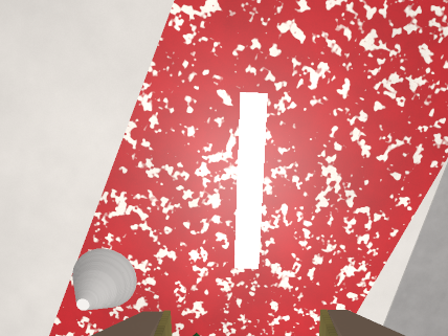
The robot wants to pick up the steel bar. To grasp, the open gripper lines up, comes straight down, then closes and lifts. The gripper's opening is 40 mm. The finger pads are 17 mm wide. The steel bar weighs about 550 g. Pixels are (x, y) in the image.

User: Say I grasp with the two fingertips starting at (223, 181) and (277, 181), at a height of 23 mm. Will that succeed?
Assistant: Yes
